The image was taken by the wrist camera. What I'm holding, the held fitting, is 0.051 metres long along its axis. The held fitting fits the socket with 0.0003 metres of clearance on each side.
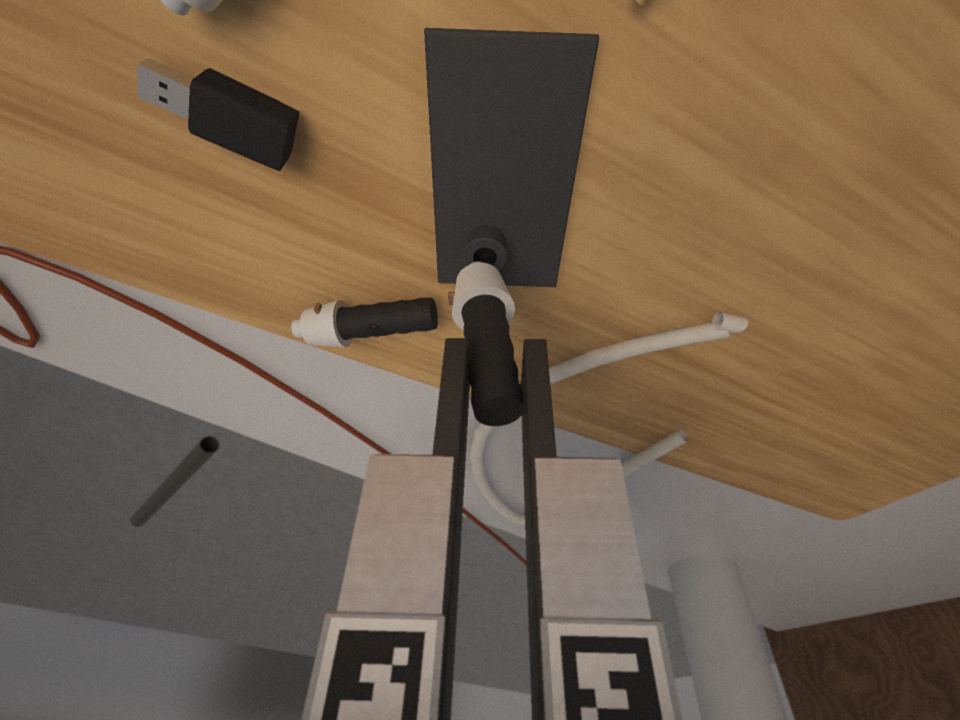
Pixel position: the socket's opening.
(484, 257)
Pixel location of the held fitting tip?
(477, 270)
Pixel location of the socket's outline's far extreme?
(484, 267)
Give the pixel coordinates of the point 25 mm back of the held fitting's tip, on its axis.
(486, 329)
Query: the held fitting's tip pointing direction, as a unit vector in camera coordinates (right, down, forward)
[-0.10, -0.73, 0.67]
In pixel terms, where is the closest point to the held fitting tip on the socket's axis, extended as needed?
(484, 271)
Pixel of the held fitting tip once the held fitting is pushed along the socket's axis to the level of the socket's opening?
(477, 256)
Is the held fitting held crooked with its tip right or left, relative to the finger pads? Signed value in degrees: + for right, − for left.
-7
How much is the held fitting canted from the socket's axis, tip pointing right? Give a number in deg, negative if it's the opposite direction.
-7
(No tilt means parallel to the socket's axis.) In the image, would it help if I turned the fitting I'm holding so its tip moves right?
Yes
